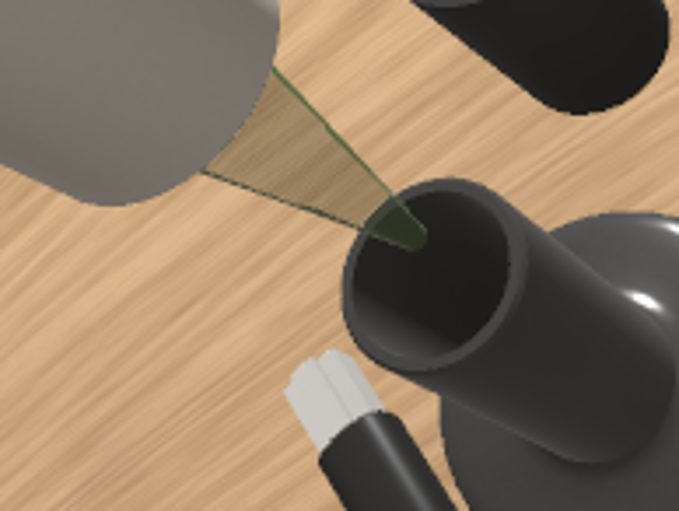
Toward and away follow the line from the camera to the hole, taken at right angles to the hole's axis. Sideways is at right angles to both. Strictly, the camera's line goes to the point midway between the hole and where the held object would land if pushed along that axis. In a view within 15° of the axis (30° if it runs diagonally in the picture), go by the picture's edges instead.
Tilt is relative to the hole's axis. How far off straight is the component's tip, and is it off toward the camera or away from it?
2°, away from the camera
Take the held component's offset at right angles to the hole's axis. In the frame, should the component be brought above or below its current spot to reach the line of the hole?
Below
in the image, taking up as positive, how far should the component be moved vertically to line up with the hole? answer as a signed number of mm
-1.9 mm
